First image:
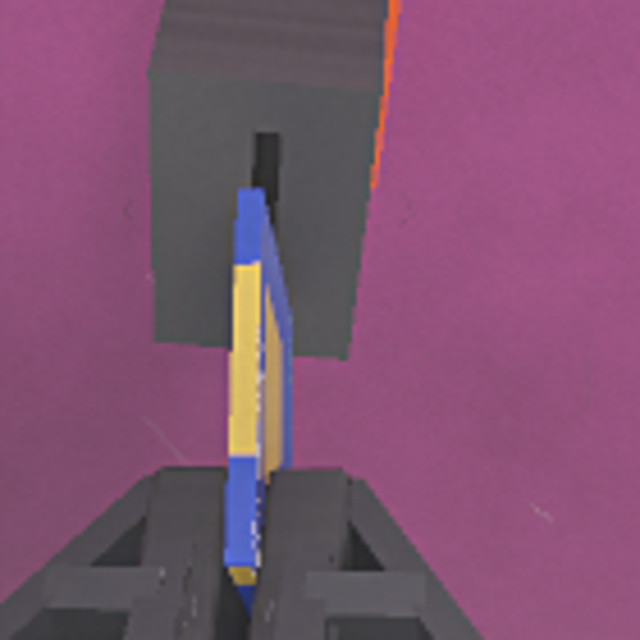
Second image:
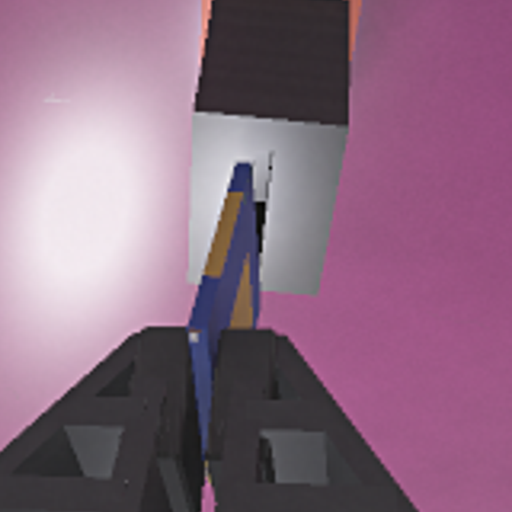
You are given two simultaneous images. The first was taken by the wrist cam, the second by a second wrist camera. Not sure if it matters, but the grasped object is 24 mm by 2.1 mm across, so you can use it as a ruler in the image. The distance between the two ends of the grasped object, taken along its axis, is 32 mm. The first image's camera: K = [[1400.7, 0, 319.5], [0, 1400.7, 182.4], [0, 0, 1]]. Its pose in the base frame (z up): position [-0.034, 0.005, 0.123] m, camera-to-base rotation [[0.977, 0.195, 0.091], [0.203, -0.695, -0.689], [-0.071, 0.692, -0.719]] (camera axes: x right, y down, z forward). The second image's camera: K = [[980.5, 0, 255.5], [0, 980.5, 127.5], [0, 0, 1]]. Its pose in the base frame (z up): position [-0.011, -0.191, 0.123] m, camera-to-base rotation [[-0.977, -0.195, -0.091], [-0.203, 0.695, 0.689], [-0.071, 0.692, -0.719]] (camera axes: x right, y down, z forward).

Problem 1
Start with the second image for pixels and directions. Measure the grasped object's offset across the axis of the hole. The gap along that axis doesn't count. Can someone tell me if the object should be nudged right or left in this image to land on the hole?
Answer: It should be nudged right.
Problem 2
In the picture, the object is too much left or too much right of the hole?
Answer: Too much left
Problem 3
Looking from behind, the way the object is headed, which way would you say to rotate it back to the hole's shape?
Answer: Clockwise.
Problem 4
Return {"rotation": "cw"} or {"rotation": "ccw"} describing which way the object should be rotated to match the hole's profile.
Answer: {"rotation": "cw"}
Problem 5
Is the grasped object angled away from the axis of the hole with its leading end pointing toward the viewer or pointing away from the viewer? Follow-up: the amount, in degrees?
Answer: away, 13 degrees
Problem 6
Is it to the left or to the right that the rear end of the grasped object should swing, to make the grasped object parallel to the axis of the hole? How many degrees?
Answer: right, 5 degrees
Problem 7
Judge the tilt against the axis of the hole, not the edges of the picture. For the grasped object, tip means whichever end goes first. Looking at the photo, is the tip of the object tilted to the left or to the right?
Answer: To the right.
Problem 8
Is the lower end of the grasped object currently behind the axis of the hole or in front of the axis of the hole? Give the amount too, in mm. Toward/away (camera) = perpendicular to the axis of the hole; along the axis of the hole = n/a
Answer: behind, 0.3 mm
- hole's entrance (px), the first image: [262, 229]
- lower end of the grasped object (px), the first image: [267, 259]
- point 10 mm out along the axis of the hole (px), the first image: [251, 311]
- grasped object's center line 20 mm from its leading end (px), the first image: [263, 468]
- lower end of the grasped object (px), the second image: [249, 234]
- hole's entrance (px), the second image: [257, 211]
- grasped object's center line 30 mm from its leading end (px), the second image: [209, 397]
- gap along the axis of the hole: 4.0 mm
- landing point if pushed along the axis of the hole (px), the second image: [251, 212]
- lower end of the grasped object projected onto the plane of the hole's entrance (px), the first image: [271, 228]
